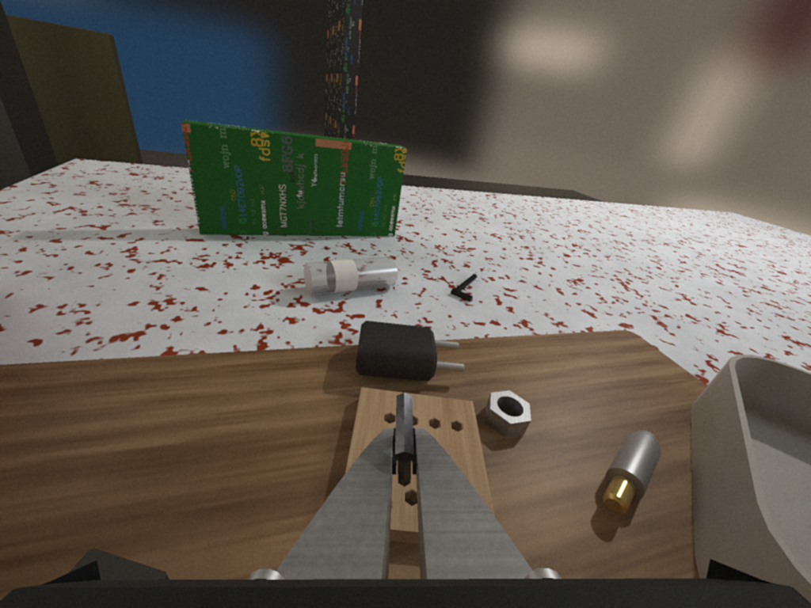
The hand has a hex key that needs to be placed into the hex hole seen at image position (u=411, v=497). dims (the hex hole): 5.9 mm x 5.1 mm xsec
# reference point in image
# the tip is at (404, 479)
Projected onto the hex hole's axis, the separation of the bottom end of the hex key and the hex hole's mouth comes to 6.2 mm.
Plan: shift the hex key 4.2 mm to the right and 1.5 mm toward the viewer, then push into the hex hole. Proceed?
Not yet. Swing the hex key's top 6° to the right and 8° away from the viewer, pivoting on its tip. Then make that move, and slide it straight in.

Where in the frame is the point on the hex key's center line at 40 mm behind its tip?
(404, 412)

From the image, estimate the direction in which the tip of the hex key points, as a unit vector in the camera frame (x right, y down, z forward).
[0.00, 0.80, 0.60]

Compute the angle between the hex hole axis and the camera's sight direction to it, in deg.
31°

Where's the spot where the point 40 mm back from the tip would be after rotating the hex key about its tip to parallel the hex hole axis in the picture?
(423, 401)

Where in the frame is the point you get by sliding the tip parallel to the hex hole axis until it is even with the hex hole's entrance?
(401, 489)
